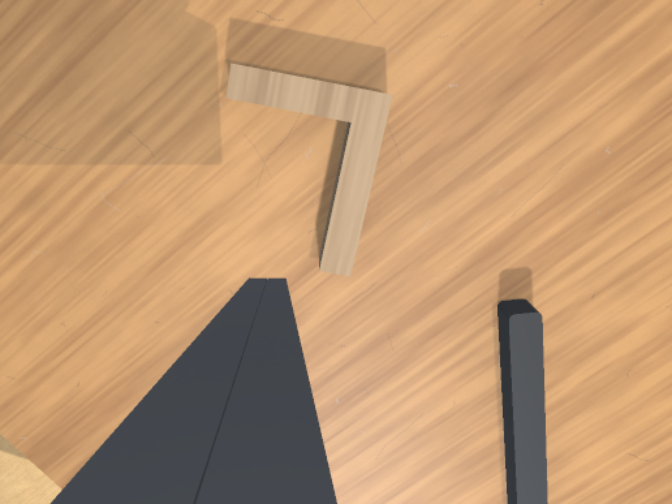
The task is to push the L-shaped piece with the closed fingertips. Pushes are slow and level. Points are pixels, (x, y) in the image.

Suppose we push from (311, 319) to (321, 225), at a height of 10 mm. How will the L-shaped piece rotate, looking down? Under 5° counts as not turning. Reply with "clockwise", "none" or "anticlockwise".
none
